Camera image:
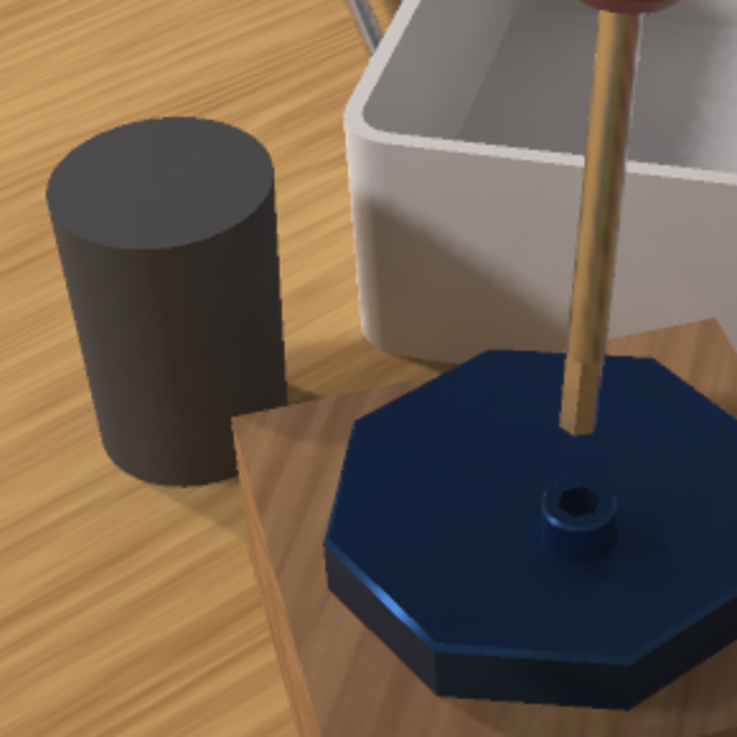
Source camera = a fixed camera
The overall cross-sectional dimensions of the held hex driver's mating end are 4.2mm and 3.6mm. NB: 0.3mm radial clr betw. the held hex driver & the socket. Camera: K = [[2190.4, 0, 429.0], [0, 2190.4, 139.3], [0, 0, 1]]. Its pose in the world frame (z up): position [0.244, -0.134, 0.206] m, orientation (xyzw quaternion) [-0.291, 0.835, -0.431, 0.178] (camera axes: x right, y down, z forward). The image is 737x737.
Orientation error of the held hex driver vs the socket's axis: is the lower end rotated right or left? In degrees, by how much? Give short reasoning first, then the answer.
Lower end at (578, 425)
30 mm back along its center line: (602, 192)
If it were straight, that would be at (575, 198)
The difference has a component of 27.4 px right
At about 10.11 px/mm, that's 27.4 / 10.11 = 2.7 mm
Its back end leans asin(2.7 / 30) = 5° that way, so its lower end points left
Answer: left, 5°
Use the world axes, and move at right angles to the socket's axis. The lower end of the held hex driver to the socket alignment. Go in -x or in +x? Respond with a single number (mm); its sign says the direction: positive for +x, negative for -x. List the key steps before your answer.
Move right ≈ 0.0 mm, along [-0.80, -0.60, 0.00]
Move away from the camera ≈ -0.1 mm, along [0.60, -0.80, 0.00]
x: 0.0 × -0.8 + -0.1 × 0.6 = -0.1 mm
Answer: -0.1
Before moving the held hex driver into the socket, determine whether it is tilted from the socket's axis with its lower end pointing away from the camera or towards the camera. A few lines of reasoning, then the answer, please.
If it were straight, the held hex driver would be seen about 48° from end-on
It's seen about 50° from end-on
Its back end leans 50 - 48 = 2° away from the camera, so its lower end points towards the camera
Answer: towards
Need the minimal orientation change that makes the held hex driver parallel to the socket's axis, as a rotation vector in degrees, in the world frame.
[-5, 3, 0]
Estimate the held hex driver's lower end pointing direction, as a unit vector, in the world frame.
[0.05, 0.08, -1.00]
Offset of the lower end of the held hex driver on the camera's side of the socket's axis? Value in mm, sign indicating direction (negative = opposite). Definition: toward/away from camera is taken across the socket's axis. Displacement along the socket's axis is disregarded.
-0.1
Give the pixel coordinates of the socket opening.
(578, 501)
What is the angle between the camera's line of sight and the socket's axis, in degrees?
46°
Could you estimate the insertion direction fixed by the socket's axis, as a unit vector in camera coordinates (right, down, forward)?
[0.05, 0.82, 0.57]
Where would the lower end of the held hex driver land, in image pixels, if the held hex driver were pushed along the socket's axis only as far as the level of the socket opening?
(578, 501)
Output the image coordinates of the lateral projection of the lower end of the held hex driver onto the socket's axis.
(577, 425)
